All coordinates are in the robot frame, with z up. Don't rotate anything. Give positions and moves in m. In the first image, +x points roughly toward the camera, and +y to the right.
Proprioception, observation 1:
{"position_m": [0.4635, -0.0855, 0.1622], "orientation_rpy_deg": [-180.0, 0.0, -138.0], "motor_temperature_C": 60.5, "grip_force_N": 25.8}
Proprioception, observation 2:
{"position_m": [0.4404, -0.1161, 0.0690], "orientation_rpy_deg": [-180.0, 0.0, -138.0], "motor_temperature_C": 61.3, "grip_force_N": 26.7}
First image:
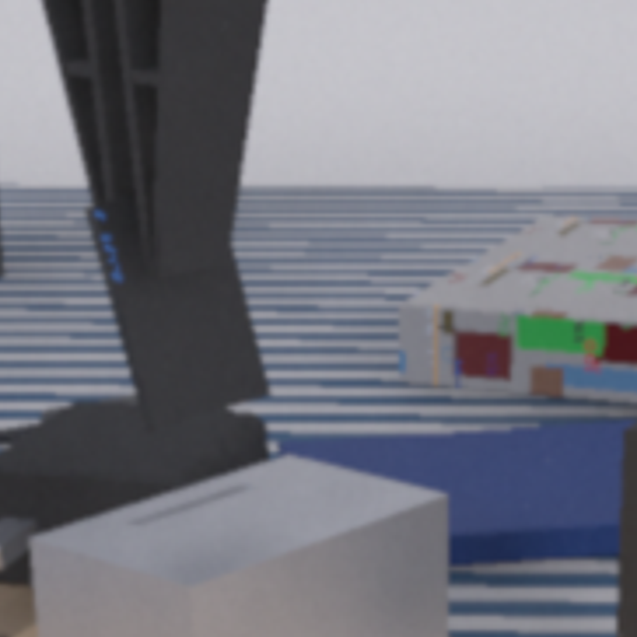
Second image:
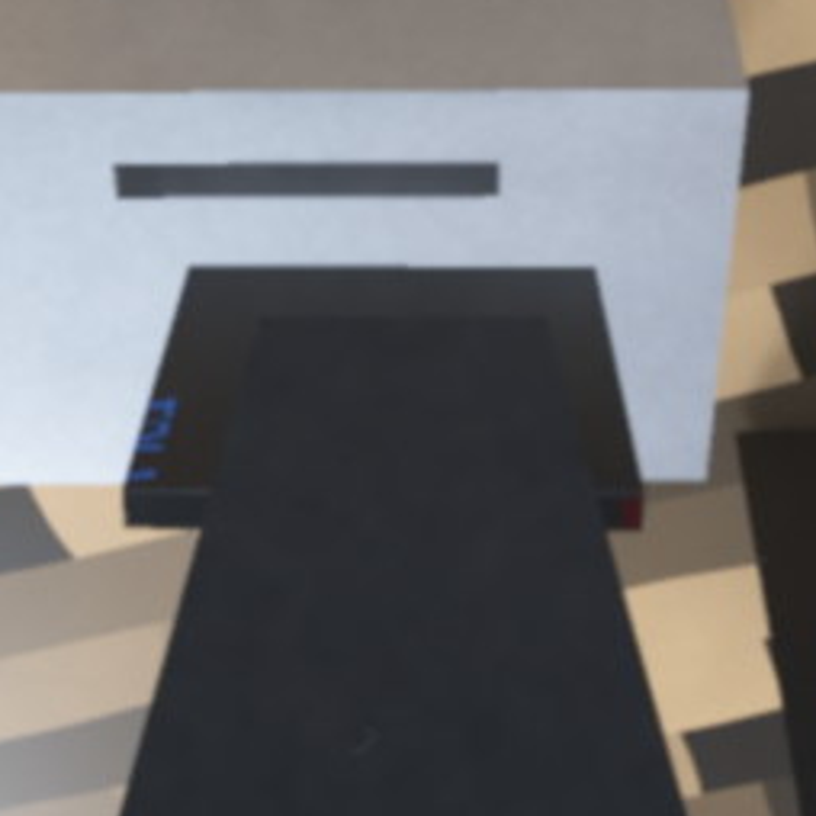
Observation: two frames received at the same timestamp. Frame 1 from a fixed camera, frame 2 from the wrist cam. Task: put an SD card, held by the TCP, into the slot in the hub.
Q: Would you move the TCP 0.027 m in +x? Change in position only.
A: [0.0270, 0.0000, 0.0000]
